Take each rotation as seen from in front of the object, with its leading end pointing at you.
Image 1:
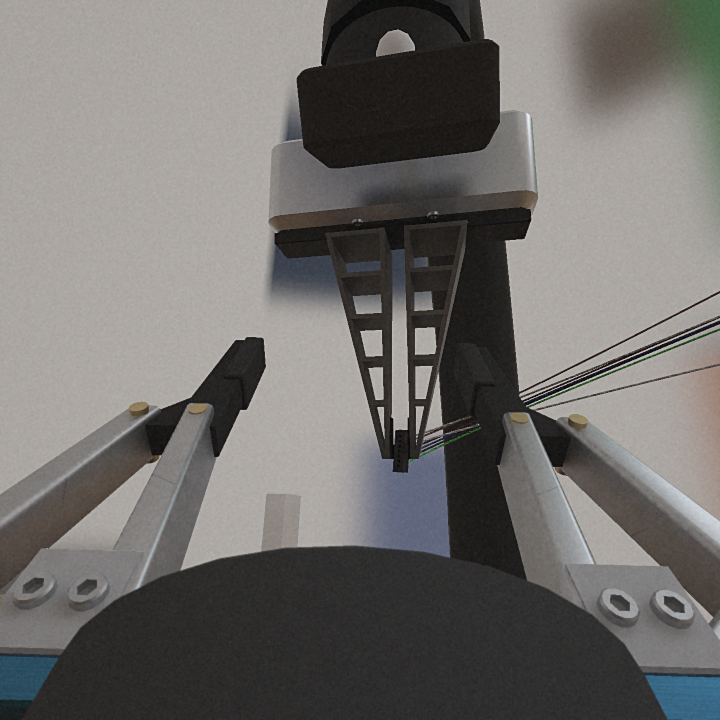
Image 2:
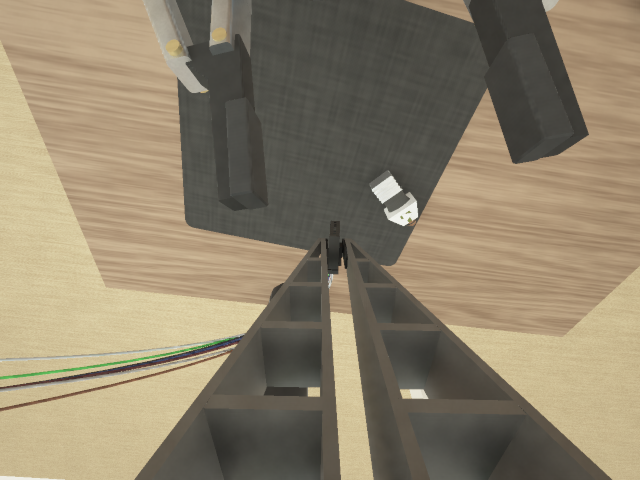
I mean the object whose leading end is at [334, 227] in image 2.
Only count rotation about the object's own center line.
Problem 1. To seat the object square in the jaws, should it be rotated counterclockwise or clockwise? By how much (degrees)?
Counterclockwise, 4.5°

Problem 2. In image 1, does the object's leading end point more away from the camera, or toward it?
Toward
